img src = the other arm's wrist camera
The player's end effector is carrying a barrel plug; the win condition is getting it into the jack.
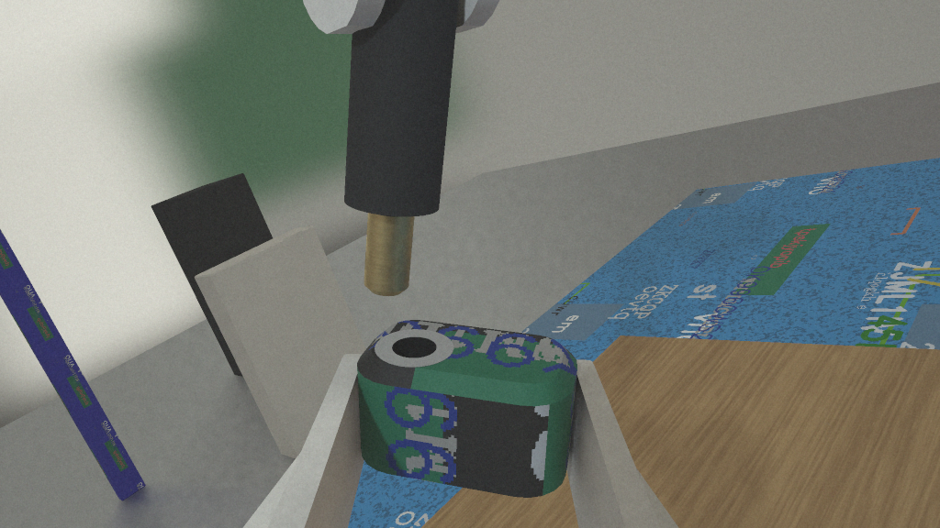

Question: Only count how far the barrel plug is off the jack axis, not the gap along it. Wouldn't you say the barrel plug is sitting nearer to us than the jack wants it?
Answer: Yes
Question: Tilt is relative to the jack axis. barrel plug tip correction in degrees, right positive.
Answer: 5
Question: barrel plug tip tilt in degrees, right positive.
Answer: -5
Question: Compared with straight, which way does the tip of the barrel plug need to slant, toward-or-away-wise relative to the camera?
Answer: Away from the camera
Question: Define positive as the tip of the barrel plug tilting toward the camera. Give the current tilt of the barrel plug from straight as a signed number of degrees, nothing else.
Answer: 2
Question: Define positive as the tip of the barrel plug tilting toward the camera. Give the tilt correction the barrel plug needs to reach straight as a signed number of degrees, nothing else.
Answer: -2
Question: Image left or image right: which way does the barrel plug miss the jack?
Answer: Image left
